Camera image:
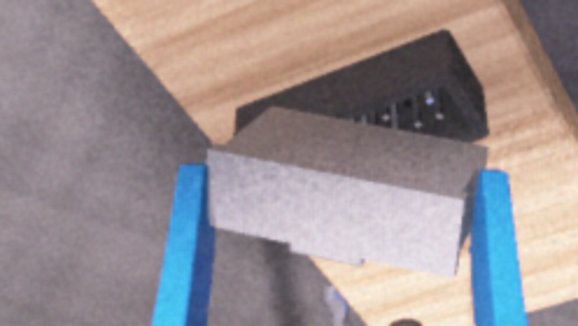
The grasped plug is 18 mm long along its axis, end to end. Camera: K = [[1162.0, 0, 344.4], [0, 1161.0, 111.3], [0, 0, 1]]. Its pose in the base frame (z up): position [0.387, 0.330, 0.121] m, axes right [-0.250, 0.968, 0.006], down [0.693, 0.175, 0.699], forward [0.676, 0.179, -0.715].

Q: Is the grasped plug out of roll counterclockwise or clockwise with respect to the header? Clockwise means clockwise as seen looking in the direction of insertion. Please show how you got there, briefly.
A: Across its leading end, its midline runs from (270, 137) to (485, 179)
Matched to the header, that would run from (279, 187) to (478, 126)
So it's rolled about 28° clockwise
=> clockwise

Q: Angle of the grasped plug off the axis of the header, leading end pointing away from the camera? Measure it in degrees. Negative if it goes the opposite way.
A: 27

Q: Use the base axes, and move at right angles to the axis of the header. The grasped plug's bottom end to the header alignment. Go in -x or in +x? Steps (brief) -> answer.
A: Move right ≈ -1.9 mm, along [-0.28, 0.96, 0.00]
Move away from the camera ≈ 3.8 mm, along [0.96, 0.28, 0.00]
x: -1.9 × -0.28 + 3.8 × 0.96 = 4.2 mm
=> +x

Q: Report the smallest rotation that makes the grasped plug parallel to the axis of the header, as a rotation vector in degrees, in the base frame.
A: [-24, 20, 0]

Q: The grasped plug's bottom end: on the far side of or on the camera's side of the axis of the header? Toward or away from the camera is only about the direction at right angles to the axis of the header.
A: camera's side

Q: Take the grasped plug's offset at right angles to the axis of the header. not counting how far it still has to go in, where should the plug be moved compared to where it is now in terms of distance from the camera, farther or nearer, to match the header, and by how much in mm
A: farther, 3.8 mm

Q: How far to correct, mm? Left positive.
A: 1.9 mm

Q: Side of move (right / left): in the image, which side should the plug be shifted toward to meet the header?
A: Left

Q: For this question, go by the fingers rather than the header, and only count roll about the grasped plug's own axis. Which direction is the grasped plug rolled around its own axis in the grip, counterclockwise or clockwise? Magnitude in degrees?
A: 4 deg clockwise

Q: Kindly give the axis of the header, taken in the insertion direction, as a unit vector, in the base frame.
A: [0.00, 0.00, -1.00]

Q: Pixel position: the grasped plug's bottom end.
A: (375, 158)

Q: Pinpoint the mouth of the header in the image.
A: (359, 144)

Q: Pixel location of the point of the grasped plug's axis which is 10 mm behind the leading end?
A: (350, 187)

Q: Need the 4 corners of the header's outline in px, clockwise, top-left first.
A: (248, 157), (444, 85), (473, 131), (281, 198)

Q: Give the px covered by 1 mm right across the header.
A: 7.9

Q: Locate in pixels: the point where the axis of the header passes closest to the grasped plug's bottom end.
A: (360, 179)

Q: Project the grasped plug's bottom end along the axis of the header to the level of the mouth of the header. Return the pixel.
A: (374, 123)
